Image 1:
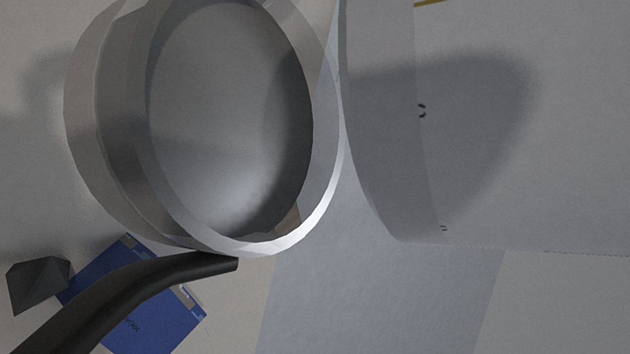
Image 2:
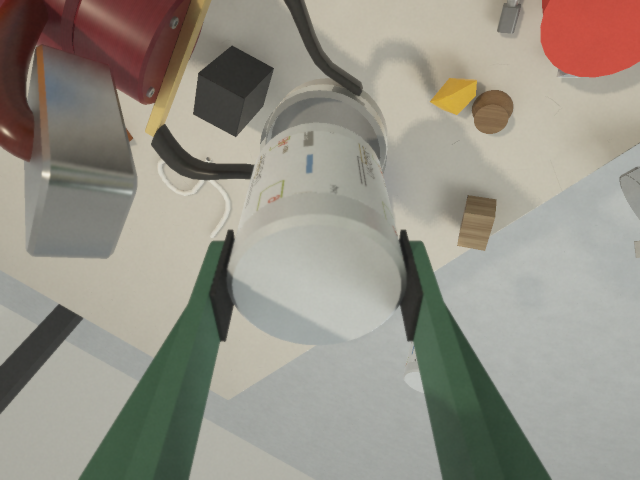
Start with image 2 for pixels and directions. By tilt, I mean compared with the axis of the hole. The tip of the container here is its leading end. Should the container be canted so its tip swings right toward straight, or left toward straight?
Right

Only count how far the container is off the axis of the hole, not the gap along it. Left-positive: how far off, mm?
-2 mm

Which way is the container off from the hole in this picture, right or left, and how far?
Right, 2 mm

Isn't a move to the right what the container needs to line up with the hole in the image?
No

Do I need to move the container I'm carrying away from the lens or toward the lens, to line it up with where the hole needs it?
I need to move it away from the lens.

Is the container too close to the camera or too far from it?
Too close

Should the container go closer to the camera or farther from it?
Farther
